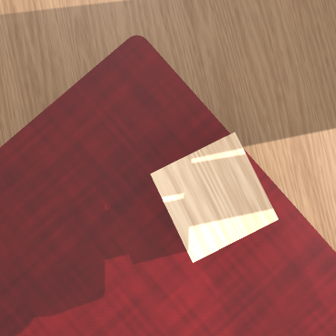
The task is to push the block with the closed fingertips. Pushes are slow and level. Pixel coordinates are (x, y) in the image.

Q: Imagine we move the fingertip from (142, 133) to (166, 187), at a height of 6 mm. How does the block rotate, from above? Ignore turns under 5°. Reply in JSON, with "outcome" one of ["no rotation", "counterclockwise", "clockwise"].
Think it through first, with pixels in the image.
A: In the image, it goes mostly down.
The center of mass is at (214, 194).
The push's line passes left of the center of mass.
Pushing down, left of the center of mass, turns it counterclockwise.
Answer: {"outcome": "counterclockwise"}
